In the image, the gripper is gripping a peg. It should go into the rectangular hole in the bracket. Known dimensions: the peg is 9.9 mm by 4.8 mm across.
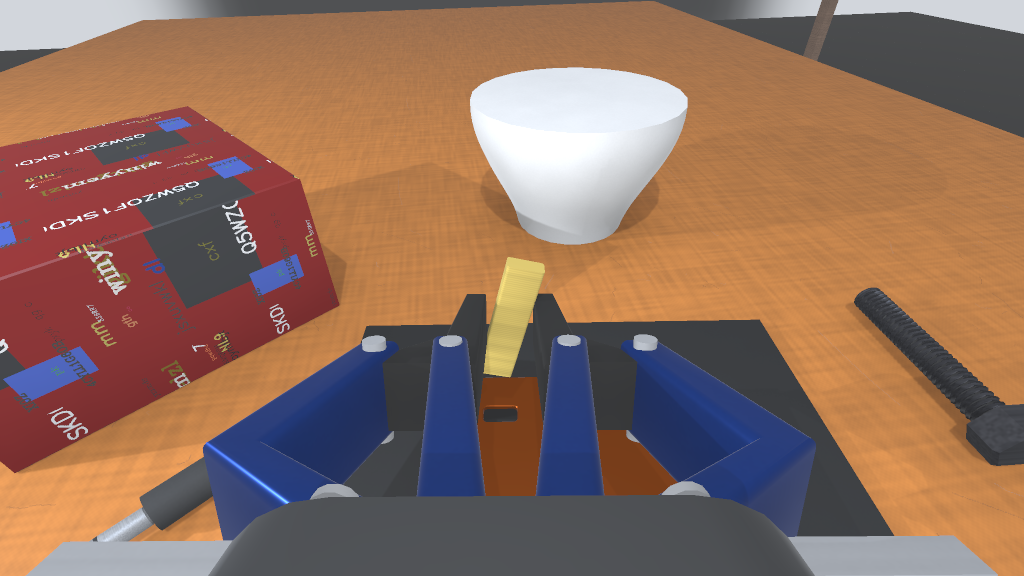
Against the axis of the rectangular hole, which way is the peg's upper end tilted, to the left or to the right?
Right
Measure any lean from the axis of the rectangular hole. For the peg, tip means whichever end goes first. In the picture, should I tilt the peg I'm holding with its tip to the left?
No
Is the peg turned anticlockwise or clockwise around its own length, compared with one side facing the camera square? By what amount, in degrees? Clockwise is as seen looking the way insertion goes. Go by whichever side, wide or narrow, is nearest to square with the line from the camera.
Anticlockwise, 10.8 degrees
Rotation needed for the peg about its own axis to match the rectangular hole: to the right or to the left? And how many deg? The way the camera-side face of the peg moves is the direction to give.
Right, 0.1 degrees
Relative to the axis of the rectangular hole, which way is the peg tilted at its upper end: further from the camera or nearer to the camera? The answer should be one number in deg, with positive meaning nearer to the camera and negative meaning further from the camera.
-2.1
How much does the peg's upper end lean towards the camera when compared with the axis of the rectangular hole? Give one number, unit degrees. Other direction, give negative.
-2.1
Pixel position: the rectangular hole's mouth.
(500,413)
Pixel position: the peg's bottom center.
(495,369)
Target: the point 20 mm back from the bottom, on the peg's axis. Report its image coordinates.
(509,319)
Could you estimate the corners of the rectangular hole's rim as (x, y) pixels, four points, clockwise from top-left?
(483,406), (517,405), (517,420), (483,421)
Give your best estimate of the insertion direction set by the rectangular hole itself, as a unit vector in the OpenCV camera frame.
[0.01, 0.79, 0.62]
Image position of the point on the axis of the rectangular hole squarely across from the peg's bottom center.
(498,369)
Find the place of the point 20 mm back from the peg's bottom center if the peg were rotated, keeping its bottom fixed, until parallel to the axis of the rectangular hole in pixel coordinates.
(492,320)
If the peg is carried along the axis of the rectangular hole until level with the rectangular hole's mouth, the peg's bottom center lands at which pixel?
(497,413)
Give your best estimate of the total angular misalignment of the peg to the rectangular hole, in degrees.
14.2 degrees
